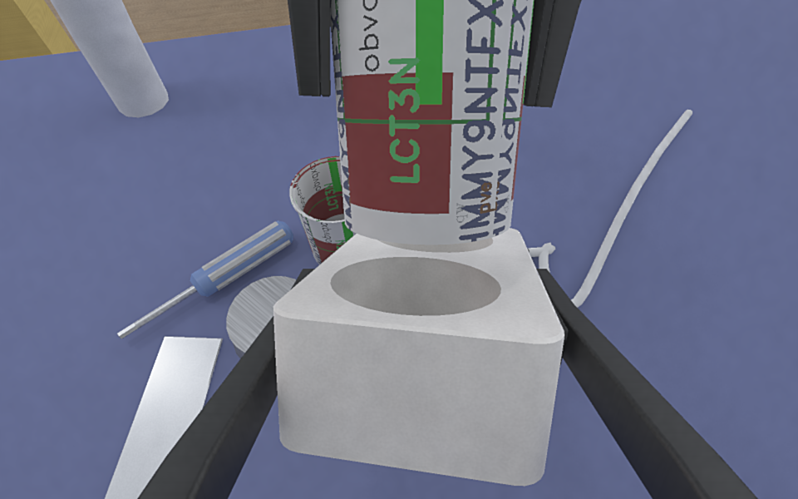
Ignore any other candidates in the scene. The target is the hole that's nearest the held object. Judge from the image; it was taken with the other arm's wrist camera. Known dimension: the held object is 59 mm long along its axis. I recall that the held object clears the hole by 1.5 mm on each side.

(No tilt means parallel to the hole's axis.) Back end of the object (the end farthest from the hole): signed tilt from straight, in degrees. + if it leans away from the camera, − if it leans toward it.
-3.5°

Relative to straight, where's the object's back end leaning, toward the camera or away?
It's leaning toward the camera.
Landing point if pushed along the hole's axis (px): (424, 280)
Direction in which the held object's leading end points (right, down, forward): [0.01, 0.95, 0.32]
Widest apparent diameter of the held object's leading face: 165 px
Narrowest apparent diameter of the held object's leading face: 43 px
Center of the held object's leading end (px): (427, 219)
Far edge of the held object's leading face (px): (427, 201)

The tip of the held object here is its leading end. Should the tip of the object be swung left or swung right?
It should be swung left.

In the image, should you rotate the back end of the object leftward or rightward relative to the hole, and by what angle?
Rightward, 2.0°
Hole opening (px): (415, 280)

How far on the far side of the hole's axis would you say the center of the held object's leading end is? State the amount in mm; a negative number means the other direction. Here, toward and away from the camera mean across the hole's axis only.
1
